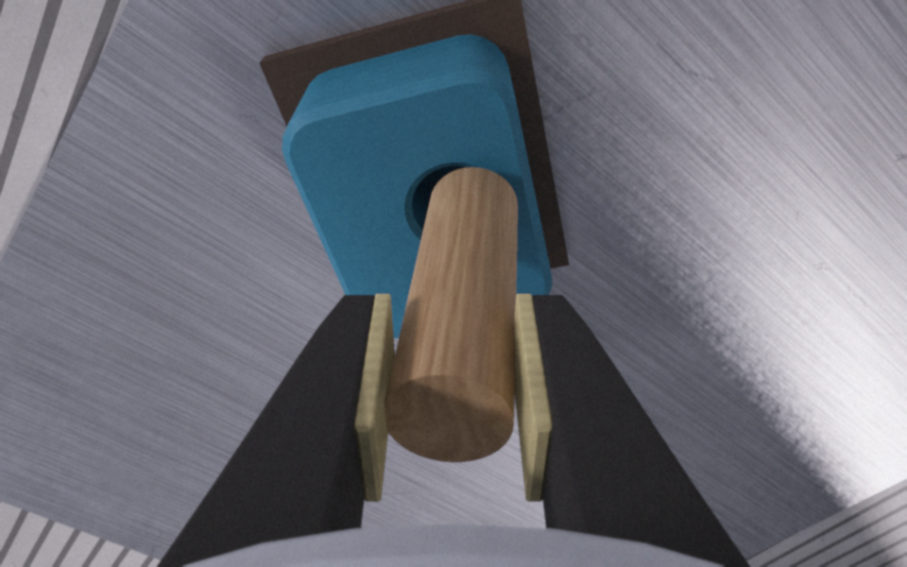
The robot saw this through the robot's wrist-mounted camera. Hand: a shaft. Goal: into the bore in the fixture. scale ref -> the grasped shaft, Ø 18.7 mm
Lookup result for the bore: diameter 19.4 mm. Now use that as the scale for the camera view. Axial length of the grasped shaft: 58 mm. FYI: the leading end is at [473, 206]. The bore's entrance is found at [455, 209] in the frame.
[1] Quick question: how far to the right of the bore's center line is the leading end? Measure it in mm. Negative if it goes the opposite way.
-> 3.8
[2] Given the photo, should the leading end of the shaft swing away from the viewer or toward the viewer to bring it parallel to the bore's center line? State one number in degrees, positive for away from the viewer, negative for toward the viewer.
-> 1
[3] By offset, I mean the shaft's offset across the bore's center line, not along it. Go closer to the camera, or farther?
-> Farther.
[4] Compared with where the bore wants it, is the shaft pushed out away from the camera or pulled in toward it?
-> Pulled in
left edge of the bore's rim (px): [411, 210]
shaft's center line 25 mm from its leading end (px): [464, 278]
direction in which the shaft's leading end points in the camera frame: [0.09, -0.61, 0.79]
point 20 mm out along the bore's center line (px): [456, 261]
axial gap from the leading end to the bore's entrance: 2.6 mm
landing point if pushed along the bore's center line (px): [473, 200]
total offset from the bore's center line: 4.3 mm
